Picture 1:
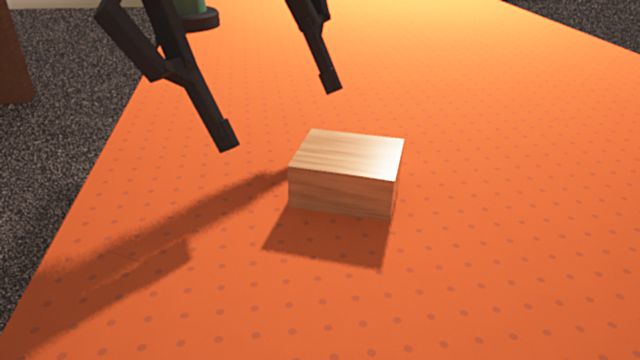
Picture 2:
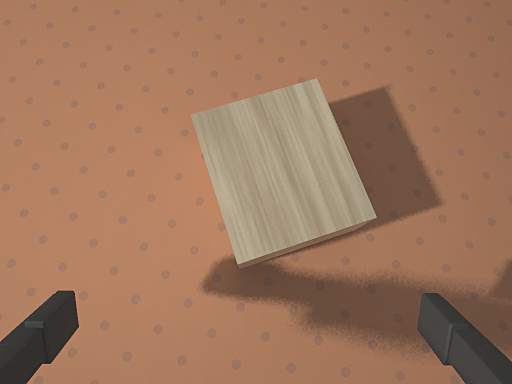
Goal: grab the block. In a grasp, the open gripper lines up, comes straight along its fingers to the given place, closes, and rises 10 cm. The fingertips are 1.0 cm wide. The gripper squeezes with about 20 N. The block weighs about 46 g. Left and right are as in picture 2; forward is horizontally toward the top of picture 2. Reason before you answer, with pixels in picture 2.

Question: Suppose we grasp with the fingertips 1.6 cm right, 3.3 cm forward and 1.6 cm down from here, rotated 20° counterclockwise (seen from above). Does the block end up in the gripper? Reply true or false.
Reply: Open fingertips: (156, 261) and (416, 171)
Their height above the table: 1.7 cm
Way in: clear.
The fingers overlap it by 1.4 cm from their tips.
Width at the pads: 5.0 cm
Once gripped, the pads press on it head-on.
Weight: about 46 g
Center of mass: (277, 175)
The pads can hold that.
Answer: true
